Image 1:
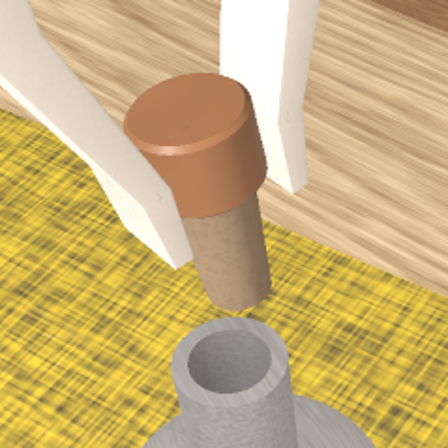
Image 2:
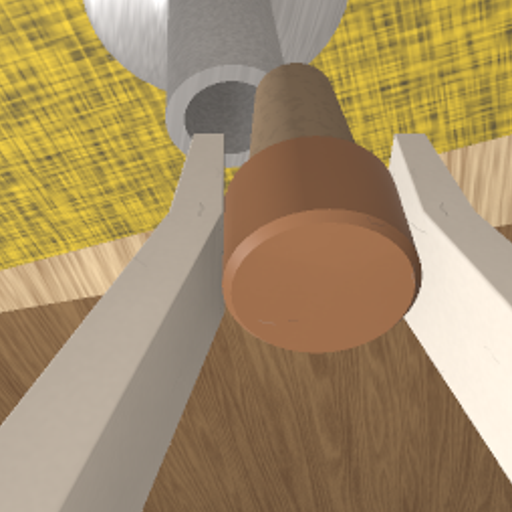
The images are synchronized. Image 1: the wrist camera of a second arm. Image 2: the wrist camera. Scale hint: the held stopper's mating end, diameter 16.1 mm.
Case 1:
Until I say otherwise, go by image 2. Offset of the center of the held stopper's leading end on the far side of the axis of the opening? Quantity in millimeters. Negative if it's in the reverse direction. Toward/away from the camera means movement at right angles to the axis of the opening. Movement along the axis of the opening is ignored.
-7.4

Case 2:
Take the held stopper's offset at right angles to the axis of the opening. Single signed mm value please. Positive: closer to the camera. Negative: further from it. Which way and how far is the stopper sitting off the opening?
7.4
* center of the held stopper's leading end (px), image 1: [239, 287]

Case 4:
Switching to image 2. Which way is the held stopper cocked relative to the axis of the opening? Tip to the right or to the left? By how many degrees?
2.8 degrees right

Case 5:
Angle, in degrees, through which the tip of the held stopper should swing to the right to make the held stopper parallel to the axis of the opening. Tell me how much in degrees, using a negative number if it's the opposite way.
-2.8
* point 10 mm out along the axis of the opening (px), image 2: [233, 155]
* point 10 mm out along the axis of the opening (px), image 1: [223, 327]
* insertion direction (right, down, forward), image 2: [-0.06, -0.64, 0.77]
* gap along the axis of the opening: 6.6 mm
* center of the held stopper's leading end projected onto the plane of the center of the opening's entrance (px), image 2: [289, 75]

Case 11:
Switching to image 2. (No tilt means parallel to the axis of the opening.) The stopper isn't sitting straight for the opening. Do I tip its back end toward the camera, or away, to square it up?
Away
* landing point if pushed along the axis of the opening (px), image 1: [243, 309]
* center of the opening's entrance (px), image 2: [230, 119]
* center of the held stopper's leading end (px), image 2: [294, 98]
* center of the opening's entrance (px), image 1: [229, 360]
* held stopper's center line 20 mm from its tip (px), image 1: [216, 211]
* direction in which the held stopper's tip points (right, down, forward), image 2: [0.00, -0.56, 0.83]

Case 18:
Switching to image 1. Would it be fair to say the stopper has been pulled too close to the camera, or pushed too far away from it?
pushed

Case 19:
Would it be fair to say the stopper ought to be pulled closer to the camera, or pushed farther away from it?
pulled

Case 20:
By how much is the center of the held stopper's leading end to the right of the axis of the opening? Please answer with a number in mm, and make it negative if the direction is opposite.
4.3

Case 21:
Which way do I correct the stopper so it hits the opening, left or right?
left

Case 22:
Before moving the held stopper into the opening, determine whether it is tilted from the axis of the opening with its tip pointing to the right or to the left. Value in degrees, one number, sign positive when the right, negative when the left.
5.9

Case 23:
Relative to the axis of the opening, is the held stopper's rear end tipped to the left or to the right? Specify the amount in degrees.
5.9 degrees left
